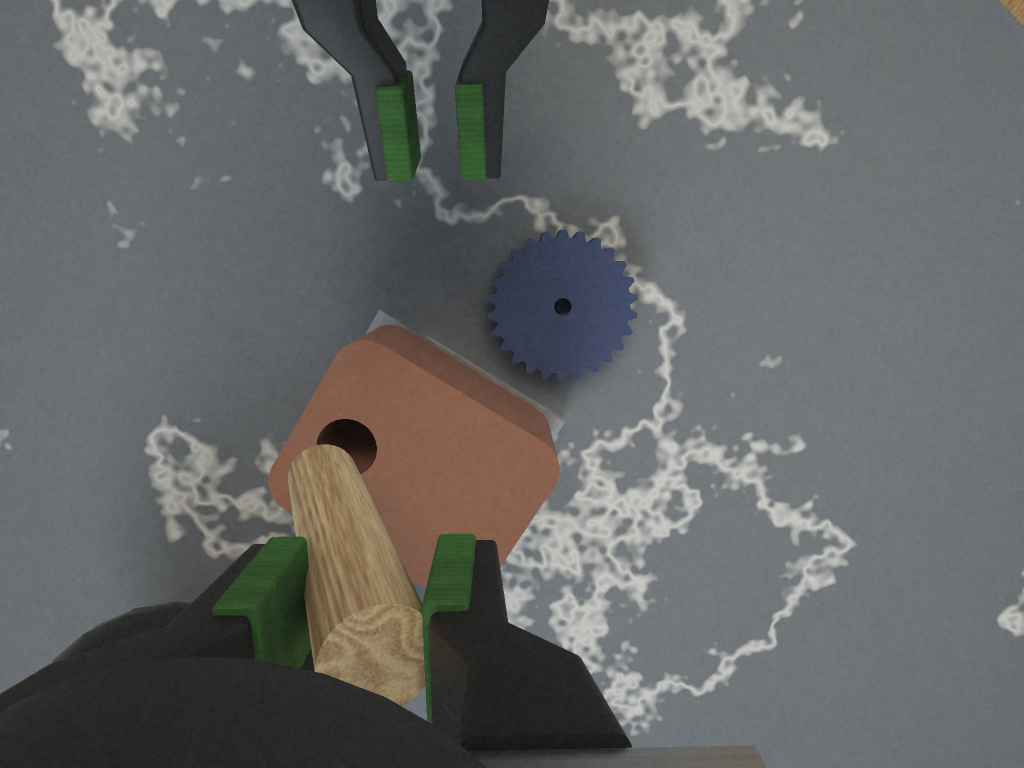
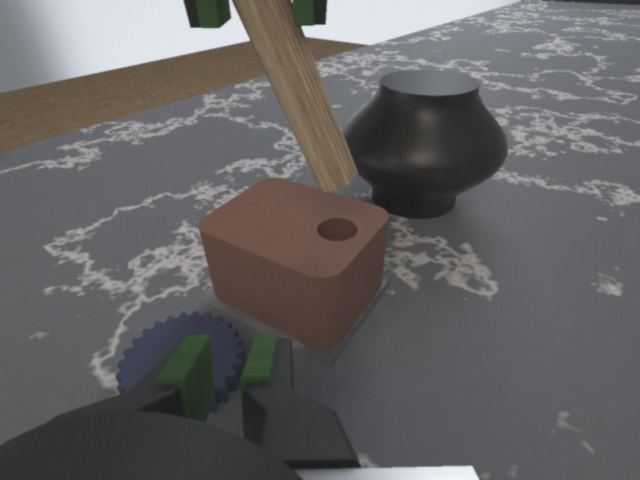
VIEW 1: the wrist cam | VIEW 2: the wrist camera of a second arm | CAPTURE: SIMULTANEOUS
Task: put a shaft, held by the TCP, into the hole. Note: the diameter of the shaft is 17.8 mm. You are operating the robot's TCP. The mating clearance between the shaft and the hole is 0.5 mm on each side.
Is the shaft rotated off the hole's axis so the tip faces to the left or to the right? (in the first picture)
Left
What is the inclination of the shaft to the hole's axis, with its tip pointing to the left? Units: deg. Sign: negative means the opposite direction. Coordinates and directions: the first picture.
21
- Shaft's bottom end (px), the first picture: [322, 476]
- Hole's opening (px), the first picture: [346, 448]
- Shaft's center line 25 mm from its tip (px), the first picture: [333, 509]
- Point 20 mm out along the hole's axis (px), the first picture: [329, 469]
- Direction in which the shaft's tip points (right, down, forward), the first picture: [-0.37, -0.18, 0.91]
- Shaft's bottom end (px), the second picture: [337, 179]
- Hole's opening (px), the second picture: [337, 229]
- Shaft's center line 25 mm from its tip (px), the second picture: [315, 126]
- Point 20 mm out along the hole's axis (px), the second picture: [337, 191]
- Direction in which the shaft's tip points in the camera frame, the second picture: [0.38, 0.74, 0.55]
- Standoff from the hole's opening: 26 mm
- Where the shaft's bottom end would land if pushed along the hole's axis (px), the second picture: [337, 229]
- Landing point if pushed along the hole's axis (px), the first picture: [346, 447]
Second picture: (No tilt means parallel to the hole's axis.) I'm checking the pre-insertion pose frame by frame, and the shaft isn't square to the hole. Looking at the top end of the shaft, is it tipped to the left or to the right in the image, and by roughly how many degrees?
To the left, about 21°
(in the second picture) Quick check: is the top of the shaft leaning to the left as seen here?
Yes.
